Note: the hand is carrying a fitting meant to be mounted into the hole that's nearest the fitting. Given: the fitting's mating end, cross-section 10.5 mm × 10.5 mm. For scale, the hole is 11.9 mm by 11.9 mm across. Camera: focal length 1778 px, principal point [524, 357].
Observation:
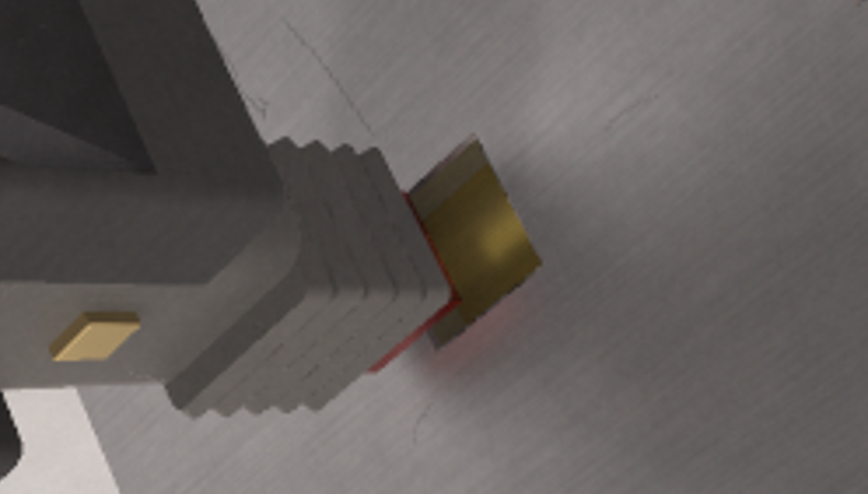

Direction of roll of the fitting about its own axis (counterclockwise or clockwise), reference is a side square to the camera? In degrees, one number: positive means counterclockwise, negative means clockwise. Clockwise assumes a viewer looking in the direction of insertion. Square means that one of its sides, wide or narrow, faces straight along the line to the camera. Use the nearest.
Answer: +35
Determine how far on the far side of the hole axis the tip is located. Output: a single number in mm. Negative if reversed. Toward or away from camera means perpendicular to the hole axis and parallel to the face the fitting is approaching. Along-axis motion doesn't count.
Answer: +4
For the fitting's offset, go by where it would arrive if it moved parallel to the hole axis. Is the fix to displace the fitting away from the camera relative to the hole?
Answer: No
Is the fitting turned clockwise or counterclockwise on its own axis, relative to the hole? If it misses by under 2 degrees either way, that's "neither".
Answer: neither
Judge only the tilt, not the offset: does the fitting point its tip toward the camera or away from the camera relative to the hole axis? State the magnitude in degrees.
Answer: 0 degrees
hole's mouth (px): [455, 243]
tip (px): [396, 282]
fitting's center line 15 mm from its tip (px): [262, 279]
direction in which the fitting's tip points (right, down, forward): [0.60, -0.02, 0.80]
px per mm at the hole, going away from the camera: 9.7
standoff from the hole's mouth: 2 mm
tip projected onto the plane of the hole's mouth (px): [411, 283]
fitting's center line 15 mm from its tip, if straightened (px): [262, 279]
